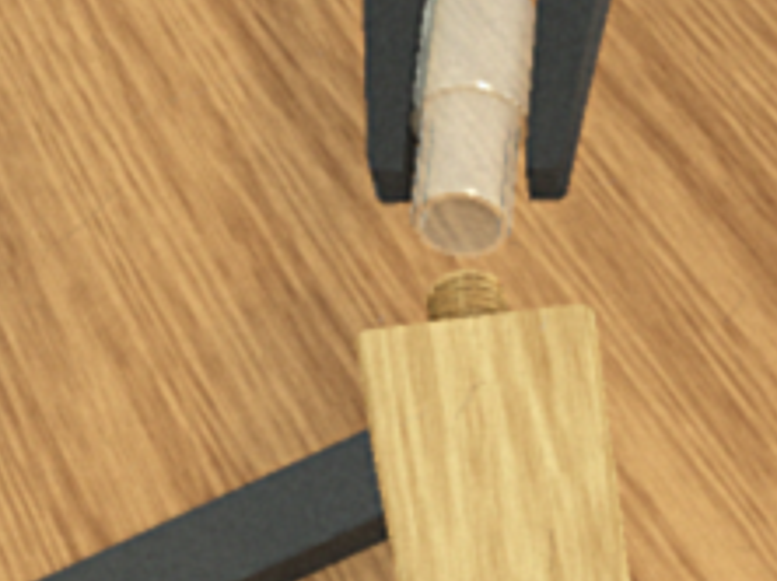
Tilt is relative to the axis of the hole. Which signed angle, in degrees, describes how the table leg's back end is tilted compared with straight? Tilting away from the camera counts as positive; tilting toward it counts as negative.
-6°

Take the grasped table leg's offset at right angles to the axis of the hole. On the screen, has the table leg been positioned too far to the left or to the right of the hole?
It has been positioned too far to the right.

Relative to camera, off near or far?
Near

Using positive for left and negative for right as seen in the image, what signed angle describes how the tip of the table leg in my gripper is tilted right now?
11°

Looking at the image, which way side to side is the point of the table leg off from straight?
Left

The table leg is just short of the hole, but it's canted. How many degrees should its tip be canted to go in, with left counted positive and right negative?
-11°
